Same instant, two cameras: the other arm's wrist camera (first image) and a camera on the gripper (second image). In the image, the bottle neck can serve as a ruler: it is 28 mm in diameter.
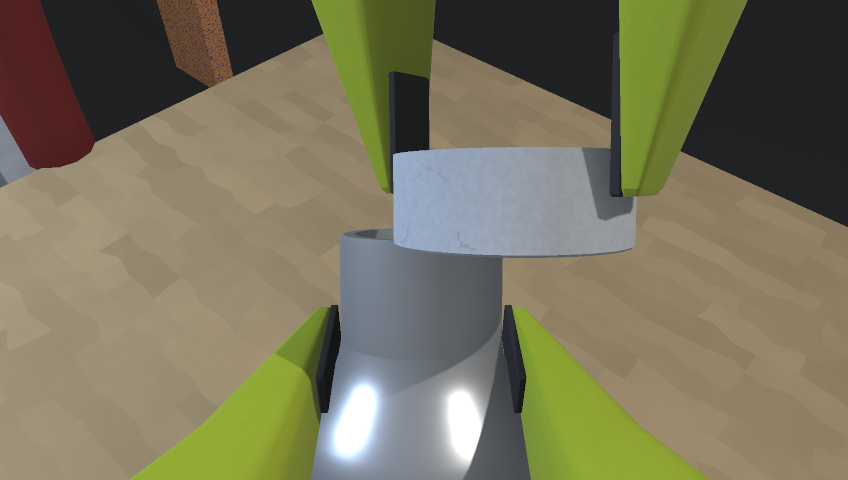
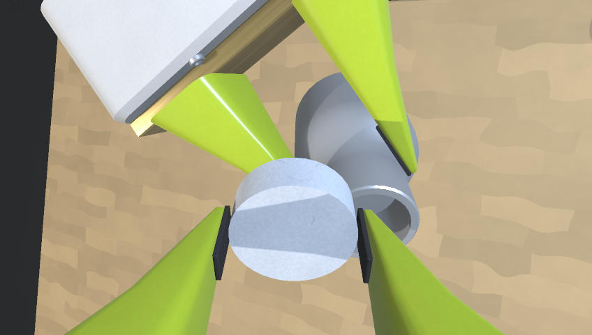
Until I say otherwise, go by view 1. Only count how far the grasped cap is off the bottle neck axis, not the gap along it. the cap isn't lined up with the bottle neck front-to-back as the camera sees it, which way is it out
forward, toward the camera
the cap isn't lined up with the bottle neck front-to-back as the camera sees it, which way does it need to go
back, away from the camera
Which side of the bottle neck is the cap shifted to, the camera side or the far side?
The camera side, 18 mm.
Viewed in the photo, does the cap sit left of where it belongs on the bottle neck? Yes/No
No
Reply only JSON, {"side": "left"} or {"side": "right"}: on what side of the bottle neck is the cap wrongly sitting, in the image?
{"side": "right"}
